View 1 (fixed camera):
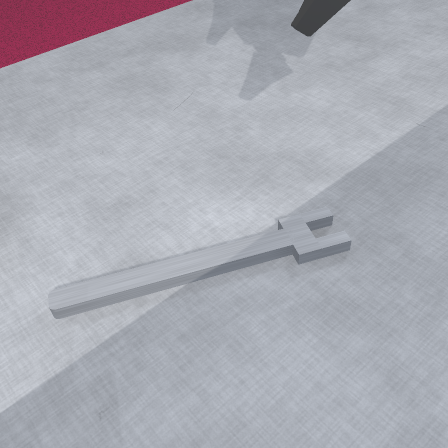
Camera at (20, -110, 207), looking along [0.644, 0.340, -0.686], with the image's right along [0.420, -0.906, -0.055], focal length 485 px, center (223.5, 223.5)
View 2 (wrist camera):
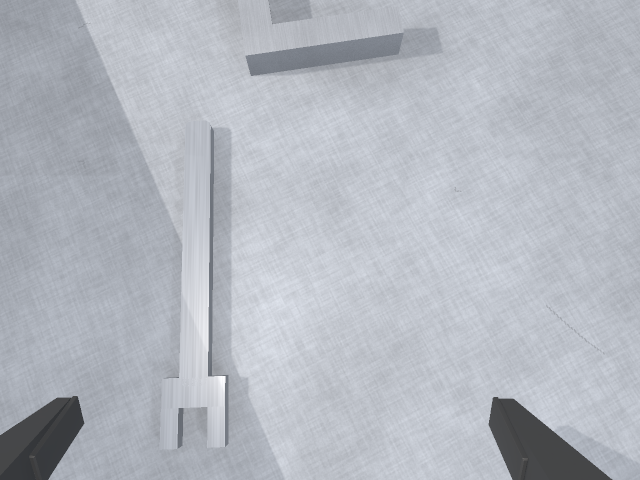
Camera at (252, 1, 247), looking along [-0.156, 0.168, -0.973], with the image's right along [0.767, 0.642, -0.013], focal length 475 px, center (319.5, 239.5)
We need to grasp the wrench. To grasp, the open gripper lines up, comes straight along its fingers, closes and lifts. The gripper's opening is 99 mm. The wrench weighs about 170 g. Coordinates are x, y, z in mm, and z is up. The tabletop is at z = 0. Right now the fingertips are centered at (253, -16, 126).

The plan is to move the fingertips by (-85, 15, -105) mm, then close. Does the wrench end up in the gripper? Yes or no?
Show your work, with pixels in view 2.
Open fingertips: (91, 241) and (292, 241)
Their height above the table: 21 mm
Way in: clear.
Between the pads: nothing. They close 13 mm short of it.
Answer: No

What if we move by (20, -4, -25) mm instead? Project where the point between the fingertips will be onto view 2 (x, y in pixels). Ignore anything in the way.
(337, 457)

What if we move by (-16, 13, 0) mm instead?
(273, 324)

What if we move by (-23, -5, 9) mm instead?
(193, 363)

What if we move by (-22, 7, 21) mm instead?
(218, 324)

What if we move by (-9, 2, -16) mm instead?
(271, 376)
